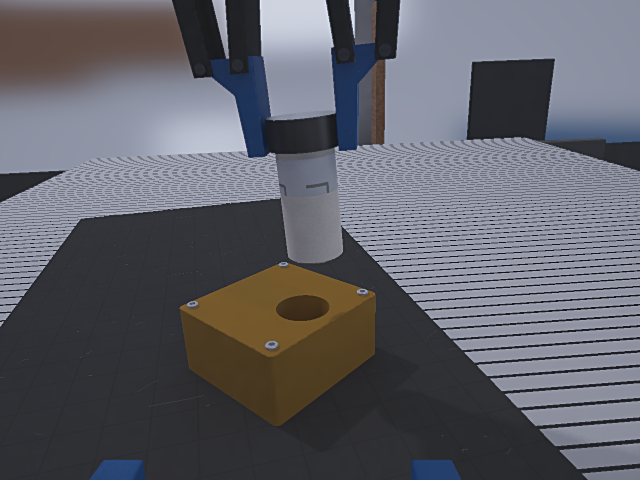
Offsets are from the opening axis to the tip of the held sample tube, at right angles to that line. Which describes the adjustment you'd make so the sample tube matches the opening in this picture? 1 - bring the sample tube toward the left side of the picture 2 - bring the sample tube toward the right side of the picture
1
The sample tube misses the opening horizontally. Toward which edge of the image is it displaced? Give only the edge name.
right
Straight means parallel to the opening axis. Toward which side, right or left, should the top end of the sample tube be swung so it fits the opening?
right
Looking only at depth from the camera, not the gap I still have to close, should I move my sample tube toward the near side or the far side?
Toward the far side.
